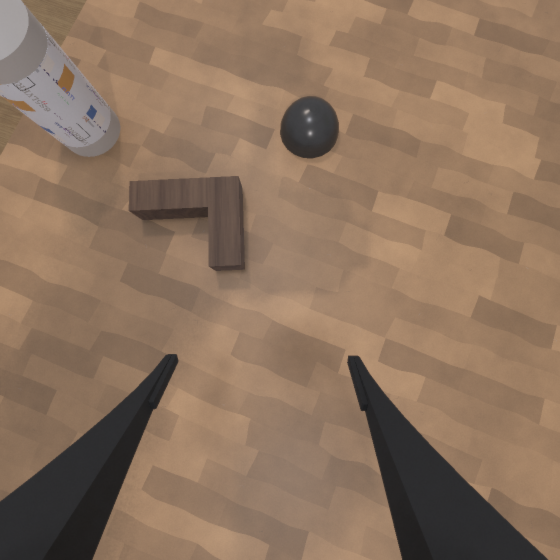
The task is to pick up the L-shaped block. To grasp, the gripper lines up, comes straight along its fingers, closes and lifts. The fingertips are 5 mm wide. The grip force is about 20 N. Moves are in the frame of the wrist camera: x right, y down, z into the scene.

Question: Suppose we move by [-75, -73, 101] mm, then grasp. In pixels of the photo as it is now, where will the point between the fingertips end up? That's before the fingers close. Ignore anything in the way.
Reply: [183, 240]

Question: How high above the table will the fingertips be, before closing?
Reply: 13 mm

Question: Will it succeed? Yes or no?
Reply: No

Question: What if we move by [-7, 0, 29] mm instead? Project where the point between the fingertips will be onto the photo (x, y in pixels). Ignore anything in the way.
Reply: [254, 344]

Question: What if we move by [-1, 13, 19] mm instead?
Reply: [262, 371]
